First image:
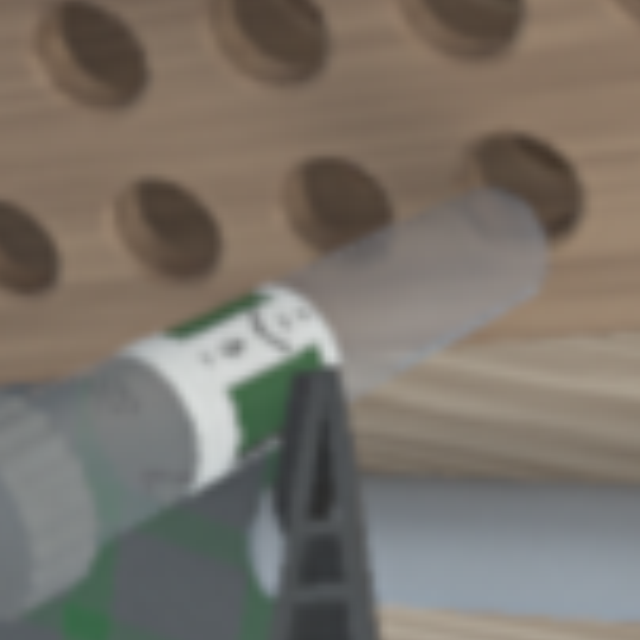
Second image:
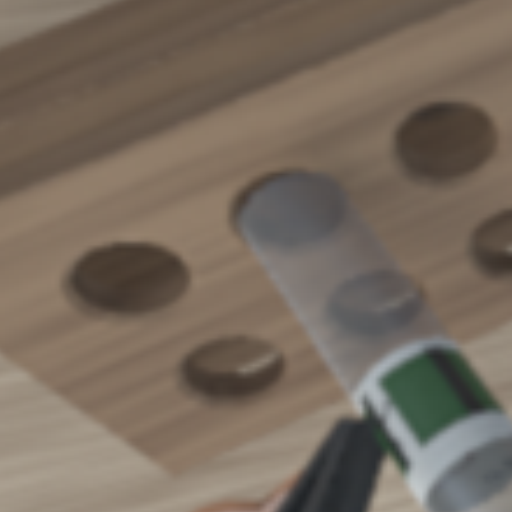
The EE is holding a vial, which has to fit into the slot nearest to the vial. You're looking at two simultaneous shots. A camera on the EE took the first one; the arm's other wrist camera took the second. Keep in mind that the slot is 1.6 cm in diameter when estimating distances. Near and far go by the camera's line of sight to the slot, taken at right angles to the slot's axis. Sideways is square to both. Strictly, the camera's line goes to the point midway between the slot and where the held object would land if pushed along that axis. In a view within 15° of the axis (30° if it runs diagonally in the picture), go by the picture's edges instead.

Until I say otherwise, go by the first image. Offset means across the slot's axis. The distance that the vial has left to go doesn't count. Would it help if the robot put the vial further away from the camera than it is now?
No
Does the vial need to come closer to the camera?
Yes.
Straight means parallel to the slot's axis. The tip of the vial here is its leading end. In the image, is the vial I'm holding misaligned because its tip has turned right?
Yes
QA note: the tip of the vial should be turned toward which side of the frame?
Left
